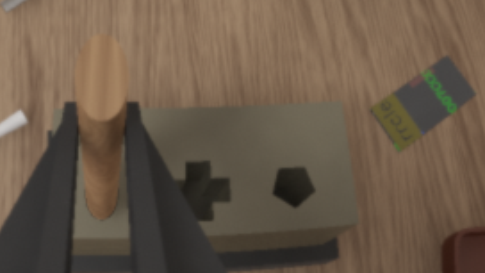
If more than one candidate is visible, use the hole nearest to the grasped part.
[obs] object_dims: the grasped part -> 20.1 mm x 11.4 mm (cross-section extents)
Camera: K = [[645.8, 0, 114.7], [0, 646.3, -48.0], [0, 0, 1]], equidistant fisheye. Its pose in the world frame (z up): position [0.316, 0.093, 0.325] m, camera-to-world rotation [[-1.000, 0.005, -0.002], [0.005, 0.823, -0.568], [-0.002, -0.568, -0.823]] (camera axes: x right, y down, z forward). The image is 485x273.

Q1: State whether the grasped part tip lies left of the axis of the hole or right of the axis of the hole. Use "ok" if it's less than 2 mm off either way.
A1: ok
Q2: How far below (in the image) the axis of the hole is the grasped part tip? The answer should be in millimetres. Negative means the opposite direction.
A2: 2
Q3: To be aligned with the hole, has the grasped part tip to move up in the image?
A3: yes
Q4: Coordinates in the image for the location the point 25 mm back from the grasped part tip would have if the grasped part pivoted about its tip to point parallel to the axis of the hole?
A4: (99, 175)
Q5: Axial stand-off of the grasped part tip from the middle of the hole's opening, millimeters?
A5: Hard to tell from nearly end-on: about 3 to 29 mm. A look from the side would settle it.
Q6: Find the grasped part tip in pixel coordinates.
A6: (101, 192)
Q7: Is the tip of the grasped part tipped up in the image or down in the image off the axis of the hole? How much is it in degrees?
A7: 0°
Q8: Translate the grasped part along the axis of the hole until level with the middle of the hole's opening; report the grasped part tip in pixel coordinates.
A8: (102, 198)
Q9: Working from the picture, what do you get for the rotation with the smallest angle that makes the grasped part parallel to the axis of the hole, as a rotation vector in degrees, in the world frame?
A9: [0, 1, 0]
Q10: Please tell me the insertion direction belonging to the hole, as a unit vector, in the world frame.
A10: [0.00, 0.00, -1.00]
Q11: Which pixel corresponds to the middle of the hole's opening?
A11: (101, 192)
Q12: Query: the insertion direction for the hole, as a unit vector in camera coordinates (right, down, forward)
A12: [0.00, 0.57, 0.82]
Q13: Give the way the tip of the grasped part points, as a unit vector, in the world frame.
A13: [0.02, 0.00, -1.00]
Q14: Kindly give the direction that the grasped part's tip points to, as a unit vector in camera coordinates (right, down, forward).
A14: [-0.02, 0.57, 0.82]
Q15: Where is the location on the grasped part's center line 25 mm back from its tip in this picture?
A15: (101, 175)
